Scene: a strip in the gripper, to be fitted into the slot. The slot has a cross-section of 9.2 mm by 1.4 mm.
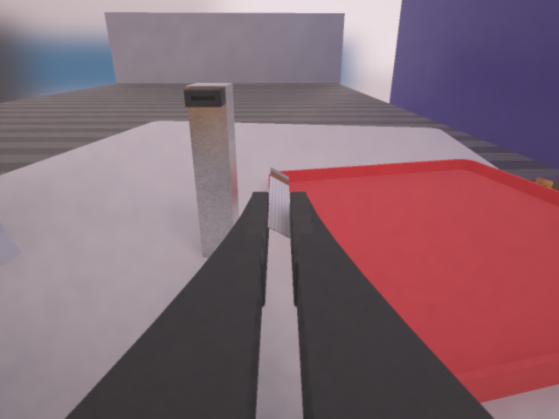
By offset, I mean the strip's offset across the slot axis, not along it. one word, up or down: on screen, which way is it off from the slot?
down
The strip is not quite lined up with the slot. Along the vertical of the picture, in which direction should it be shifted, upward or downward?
Upward
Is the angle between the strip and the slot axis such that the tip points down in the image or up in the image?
up
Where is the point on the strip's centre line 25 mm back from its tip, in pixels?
(279, 196)
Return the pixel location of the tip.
(279, 172)
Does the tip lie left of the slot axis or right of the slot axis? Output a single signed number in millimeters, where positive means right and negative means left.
30
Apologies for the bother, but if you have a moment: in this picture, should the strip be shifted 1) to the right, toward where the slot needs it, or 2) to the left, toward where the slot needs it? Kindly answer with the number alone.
2
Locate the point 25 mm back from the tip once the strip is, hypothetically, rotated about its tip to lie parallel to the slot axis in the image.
(276, 194)
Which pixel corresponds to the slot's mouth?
(202, 98)
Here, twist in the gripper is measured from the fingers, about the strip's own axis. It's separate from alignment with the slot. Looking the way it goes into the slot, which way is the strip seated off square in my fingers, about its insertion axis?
Clockwise
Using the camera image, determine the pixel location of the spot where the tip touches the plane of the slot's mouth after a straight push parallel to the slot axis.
(279, 170)
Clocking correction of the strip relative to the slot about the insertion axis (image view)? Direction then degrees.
CCW 30 deg
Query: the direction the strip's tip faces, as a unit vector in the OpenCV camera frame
[0.00, -0.43, 0.90]
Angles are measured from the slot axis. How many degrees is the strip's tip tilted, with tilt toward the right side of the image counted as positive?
-2°
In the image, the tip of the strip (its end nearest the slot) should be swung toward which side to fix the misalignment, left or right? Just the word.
right
